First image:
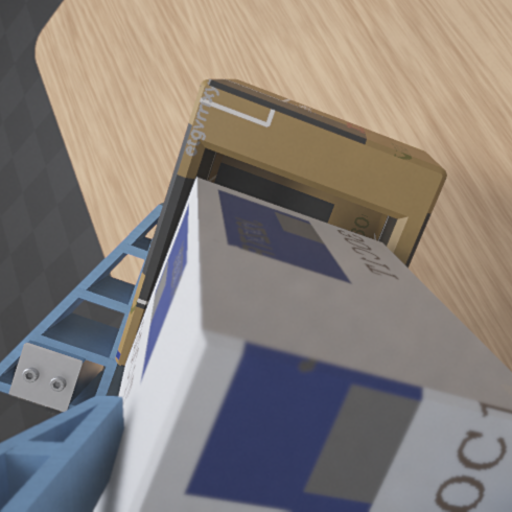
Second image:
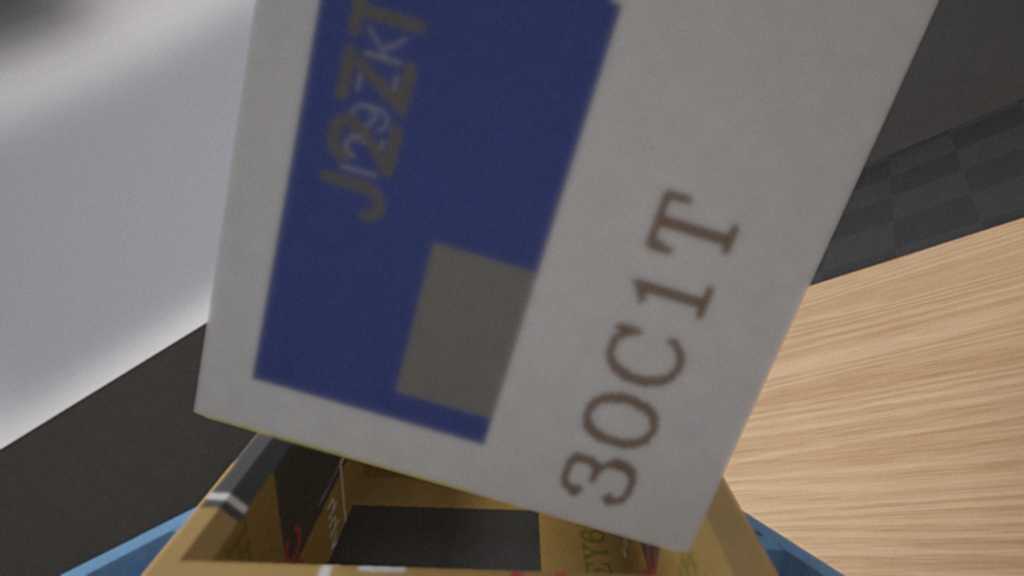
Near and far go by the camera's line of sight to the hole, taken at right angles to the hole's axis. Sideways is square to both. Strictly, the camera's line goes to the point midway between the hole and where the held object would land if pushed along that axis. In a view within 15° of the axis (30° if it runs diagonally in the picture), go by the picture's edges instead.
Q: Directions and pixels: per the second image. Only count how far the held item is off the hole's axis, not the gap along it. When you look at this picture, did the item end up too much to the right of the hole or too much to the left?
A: left
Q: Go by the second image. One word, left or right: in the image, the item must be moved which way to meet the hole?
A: right
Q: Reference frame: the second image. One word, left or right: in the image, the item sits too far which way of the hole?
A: left
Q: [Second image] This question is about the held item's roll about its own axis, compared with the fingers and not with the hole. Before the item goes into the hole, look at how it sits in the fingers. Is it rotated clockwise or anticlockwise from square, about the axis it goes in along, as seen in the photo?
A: It's rotated clockwise from square.
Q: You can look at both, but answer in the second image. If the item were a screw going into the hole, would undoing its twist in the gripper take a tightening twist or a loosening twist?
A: It would take a loosening twist of 21 degrees.
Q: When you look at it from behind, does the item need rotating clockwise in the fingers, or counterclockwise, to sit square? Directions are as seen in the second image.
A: counterclockwise
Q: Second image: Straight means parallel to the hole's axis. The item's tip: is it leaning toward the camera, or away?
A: toward
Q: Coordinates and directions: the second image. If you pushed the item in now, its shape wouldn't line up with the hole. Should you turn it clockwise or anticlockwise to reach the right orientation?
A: Turn it anticlockwise.
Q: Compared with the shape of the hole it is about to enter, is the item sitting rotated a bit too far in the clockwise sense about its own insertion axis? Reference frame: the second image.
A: Yes
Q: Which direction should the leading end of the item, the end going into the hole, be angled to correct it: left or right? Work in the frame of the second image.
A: right
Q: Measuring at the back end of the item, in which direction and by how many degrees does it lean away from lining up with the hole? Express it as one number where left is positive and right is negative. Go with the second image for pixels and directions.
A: -15°
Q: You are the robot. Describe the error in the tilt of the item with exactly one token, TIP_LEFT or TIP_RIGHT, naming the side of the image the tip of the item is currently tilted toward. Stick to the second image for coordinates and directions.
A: TIP_LEFT
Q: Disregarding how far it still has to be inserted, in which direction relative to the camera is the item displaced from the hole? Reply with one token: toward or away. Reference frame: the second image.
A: toward
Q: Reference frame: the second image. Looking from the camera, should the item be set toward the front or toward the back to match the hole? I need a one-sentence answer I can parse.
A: It should be set toward the back.
